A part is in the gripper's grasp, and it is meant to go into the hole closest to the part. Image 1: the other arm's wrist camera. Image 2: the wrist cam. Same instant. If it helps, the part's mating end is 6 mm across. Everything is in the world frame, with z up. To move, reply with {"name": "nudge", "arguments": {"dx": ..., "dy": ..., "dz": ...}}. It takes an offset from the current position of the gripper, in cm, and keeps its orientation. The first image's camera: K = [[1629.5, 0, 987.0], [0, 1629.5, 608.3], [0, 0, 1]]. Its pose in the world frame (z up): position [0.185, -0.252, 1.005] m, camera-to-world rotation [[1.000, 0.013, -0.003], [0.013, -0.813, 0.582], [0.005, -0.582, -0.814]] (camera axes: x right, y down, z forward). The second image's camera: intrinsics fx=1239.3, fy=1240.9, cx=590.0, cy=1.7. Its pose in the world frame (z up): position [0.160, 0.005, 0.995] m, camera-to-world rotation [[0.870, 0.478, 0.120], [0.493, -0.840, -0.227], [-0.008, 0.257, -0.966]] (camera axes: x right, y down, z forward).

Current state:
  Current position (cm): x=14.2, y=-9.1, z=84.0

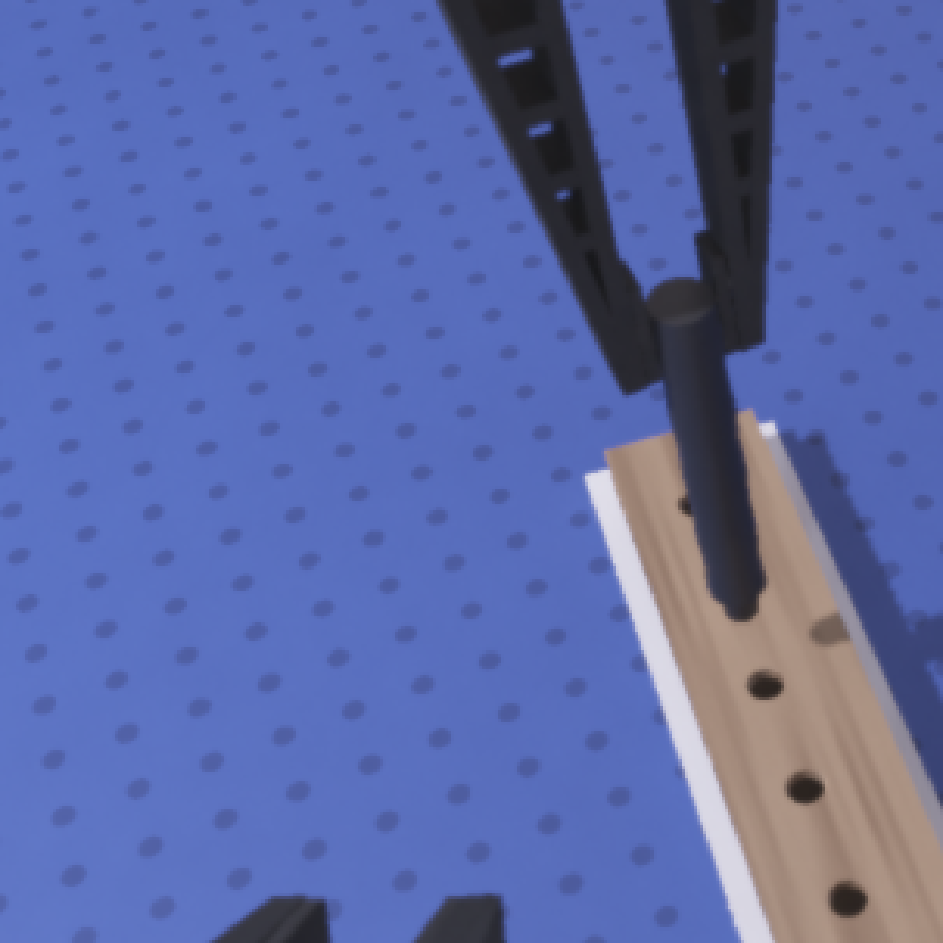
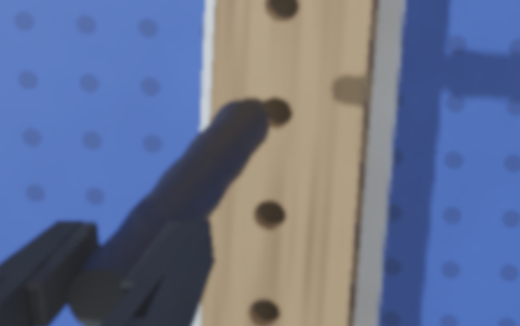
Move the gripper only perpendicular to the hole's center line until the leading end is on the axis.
{"name": "nudge", "arguments": {"dx": 0.3, "dy": -0.5, "dz": 0.0}}
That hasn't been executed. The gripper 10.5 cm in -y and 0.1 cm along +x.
{"name": "nudge", "arguments": {"dx": 0.1, "dy": -10.5, "dz": 0.0}}
